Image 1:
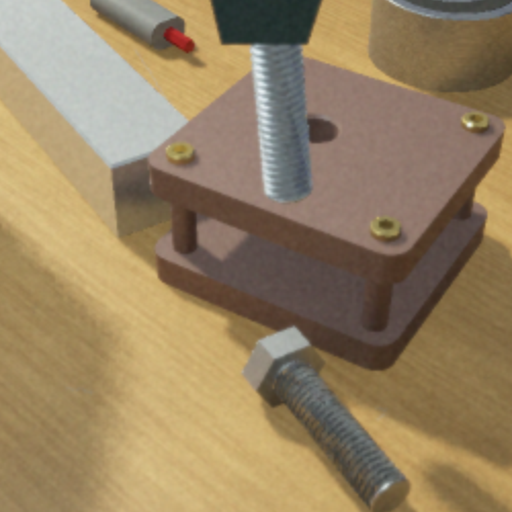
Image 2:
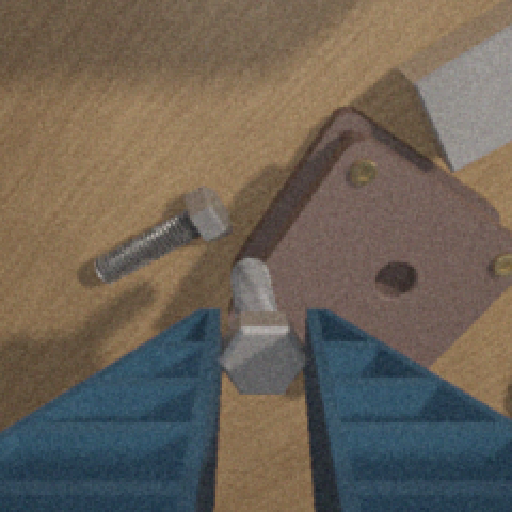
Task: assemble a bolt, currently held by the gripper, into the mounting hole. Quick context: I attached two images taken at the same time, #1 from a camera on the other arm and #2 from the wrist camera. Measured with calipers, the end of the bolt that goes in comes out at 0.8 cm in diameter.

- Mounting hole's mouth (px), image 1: (315, 128)
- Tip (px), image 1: (288, 191)
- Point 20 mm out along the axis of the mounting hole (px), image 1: (321, 32)
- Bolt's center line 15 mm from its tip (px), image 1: (281, 108)
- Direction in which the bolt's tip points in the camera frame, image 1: [0.08, 0.77, 0.64]
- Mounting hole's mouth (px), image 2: (395, 281)
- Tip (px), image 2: (249, 274)
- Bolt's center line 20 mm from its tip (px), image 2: (256, 317)
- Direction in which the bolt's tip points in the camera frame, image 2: [-0.07, -0.48, 0.87]
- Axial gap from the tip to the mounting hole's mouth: 8.9 mm
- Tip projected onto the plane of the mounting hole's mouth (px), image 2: (250, 255)
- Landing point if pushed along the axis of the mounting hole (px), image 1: (287, 234)
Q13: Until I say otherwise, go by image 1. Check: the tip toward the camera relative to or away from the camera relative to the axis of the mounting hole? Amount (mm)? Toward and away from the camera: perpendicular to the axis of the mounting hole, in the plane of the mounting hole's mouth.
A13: 33.2 mm toward
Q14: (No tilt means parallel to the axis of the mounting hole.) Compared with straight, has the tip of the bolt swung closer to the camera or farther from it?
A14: closer
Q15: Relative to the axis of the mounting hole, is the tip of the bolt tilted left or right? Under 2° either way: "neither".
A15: Right
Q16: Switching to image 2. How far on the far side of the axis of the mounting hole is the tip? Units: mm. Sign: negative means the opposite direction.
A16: -13.9
